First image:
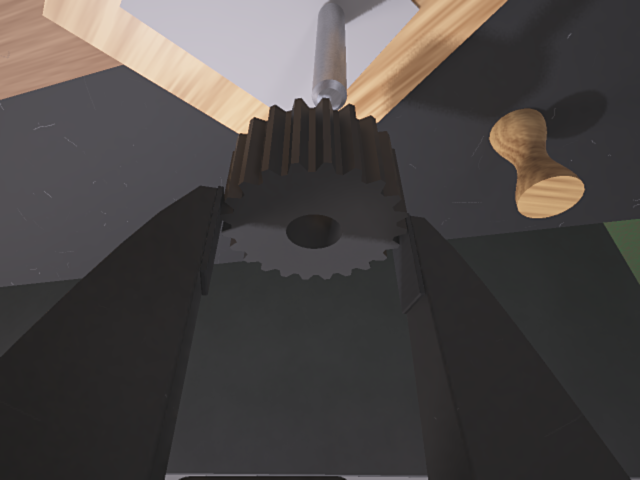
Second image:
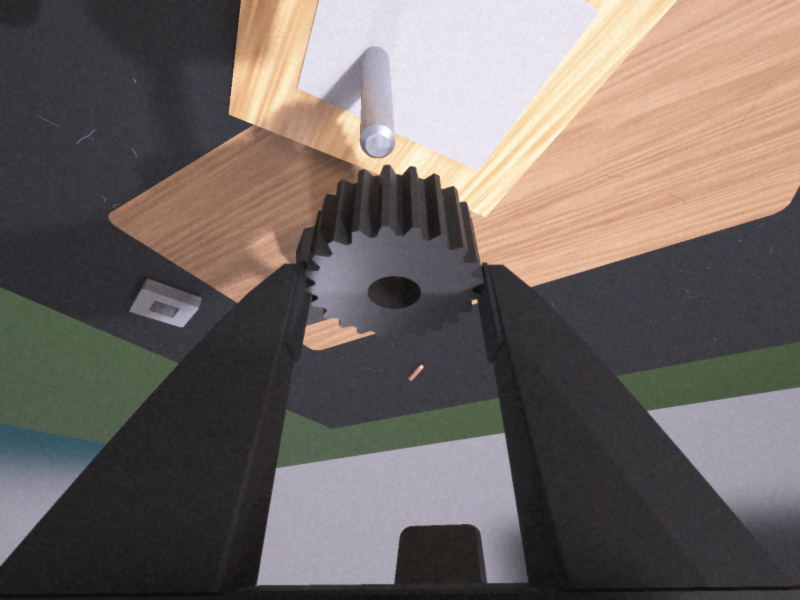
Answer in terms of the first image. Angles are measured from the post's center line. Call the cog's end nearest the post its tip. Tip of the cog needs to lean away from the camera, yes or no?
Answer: Yes
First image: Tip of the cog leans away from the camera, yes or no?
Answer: No
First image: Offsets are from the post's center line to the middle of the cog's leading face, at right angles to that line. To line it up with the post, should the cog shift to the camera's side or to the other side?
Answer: the other side
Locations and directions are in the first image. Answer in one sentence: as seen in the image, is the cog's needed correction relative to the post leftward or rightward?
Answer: Its needed correction is rightward.
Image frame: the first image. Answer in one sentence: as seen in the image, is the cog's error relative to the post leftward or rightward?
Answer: Its error is leftward.
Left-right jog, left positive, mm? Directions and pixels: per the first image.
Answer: -3.7 mm
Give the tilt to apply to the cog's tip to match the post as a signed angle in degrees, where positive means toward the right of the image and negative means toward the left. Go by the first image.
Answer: +2.1°
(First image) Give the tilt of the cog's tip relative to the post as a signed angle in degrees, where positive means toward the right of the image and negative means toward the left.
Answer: -2.1°
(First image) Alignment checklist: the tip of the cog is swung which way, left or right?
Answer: left
